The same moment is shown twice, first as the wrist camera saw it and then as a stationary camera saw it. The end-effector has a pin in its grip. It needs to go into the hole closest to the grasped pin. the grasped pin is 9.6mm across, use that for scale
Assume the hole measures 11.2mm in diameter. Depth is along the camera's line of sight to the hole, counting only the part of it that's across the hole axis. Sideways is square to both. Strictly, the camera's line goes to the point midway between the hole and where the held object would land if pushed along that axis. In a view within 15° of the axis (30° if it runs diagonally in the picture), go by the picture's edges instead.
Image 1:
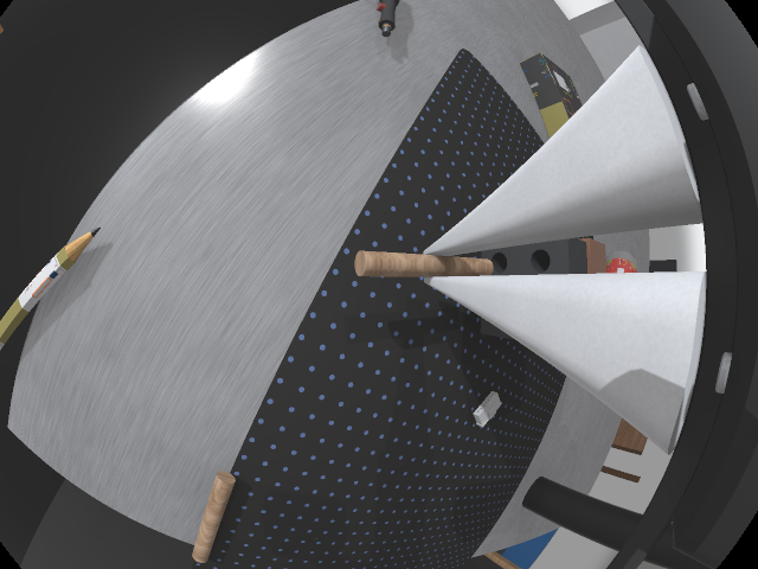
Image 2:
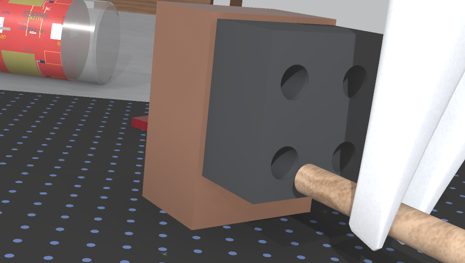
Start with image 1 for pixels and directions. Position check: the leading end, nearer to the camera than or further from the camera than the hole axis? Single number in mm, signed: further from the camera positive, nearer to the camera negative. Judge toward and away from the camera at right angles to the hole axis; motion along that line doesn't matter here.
2.7
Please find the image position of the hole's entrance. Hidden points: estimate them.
(498,262)
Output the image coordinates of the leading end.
(486,268)
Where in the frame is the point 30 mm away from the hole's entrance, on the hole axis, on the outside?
(462,260)
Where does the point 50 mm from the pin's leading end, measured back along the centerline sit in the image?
(411,265)
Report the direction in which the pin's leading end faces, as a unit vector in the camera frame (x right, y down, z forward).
[0.88, 0.00, 0.47]
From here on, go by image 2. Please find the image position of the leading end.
(306,178)
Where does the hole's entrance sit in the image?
(284,163)
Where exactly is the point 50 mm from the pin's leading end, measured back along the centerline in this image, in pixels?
(436,238)
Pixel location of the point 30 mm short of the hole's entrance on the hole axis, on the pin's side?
(351,193)
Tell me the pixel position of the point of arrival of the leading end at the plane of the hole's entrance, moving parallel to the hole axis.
(290,171)
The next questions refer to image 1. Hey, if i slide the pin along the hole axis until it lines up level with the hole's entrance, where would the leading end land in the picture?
(494,268)
